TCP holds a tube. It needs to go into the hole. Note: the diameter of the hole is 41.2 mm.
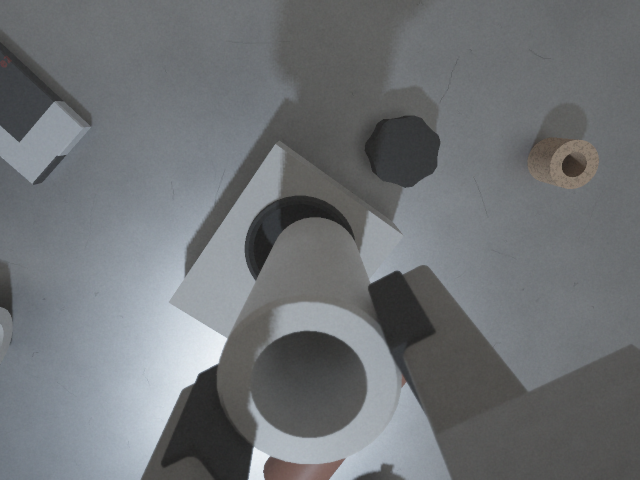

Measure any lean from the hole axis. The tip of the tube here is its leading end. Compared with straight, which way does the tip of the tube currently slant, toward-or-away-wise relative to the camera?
Away from the camera
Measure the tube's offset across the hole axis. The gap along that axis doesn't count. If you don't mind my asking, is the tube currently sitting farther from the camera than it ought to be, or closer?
farther
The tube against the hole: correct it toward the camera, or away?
toward the camera
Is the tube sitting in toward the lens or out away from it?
out
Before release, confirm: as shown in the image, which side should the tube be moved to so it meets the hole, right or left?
Left
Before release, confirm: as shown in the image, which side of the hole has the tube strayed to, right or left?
Right
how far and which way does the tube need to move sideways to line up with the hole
6 mm left
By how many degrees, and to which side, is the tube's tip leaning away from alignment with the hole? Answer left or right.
2 degrees, right
